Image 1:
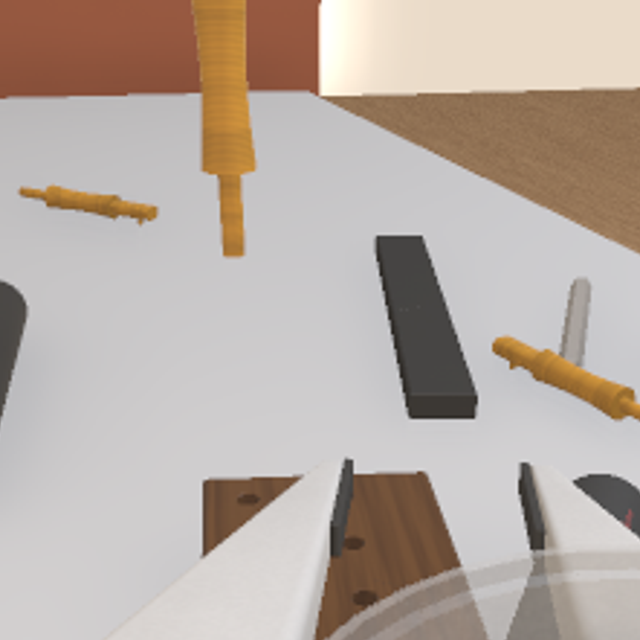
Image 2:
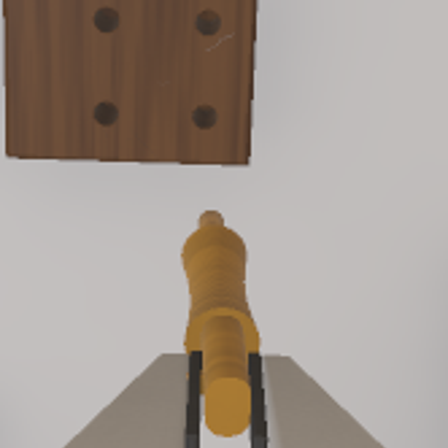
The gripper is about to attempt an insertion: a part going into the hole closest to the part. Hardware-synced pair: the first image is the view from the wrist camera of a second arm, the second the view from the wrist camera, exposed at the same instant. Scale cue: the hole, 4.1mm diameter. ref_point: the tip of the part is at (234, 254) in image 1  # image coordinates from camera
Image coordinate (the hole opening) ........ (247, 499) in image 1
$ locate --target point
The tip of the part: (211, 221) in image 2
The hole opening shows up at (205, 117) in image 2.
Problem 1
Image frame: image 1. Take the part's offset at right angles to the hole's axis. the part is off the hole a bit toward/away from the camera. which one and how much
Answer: away, 4.3 mm
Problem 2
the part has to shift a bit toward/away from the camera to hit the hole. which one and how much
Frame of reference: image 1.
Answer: toward, 4.3 mm
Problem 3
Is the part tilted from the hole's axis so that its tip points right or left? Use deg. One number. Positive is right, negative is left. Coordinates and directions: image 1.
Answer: +2
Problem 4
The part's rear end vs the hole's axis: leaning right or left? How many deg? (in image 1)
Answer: 2° left
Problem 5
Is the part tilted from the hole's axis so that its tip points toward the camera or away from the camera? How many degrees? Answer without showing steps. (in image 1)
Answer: 1° toward
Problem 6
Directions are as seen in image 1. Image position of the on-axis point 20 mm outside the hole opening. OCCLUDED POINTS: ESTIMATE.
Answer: (245, 395)
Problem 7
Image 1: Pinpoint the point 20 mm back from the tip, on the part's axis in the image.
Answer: (226, 128)
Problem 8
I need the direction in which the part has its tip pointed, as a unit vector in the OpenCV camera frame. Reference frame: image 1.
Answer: [-0.01, 0.90, 0.43]
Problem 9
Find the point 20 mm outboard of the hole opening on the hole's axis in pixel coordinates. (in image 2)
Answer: (203, 148)
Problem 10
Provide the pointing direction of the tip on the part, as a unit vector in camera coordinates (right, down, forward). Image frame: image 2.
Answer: [-0.01, -0.39, 0.92]
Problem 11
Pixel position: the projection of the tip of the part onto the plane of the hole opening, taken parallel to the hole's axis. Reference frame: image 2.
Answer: (212, 142)
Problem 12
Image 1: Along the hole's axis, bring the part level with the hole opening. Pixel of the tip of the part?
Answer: (239, 487)
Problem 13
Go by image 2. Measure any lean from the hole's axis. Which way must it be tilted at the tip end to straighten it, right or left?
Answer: right
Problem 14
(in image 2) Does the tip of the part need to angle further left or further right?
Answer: Further right
